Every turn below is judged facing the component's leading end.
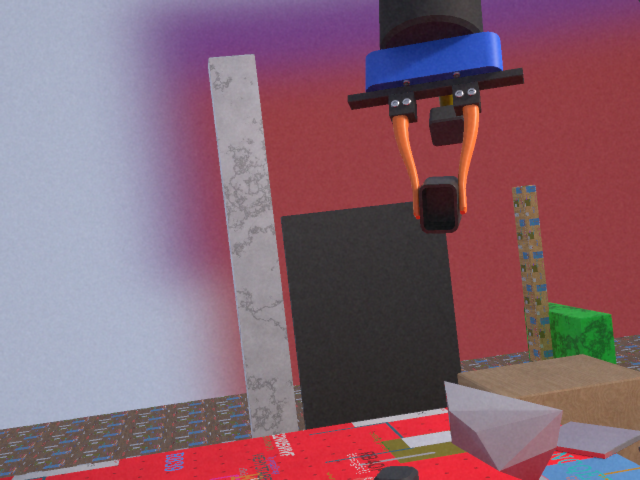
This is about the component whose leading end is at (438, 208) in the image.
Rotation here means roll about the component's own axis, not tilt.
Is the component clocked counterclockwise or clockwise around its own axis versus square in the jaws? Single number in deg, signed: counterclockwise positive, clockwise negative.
-5
